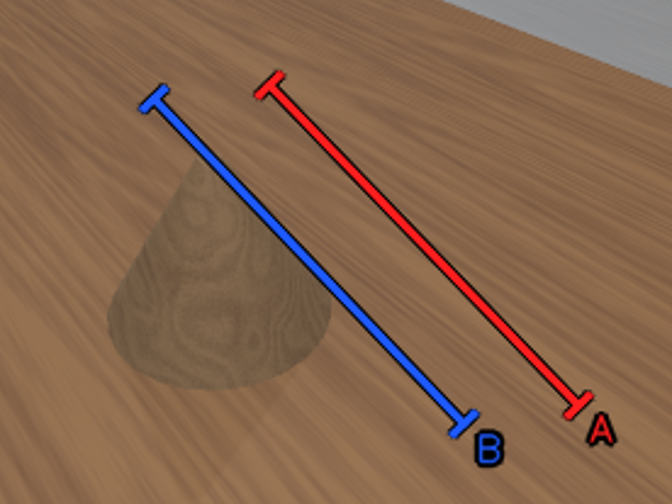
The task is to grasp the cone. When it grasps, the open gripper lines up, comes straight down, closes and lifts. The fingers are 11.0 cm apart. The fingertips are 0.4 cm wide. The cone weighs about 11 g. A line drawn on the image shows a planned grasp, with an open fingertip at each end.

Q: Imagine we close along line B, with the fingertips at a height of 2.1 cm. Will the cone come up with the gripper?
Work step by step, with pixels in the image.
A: Open fingertips: (154, 98) and (463, 423)
Way in: clear.
The fingers overlap it by 0.5 cm from their tips.
They only catch its edge, so the first finger pushes it aside.
Answer: No.
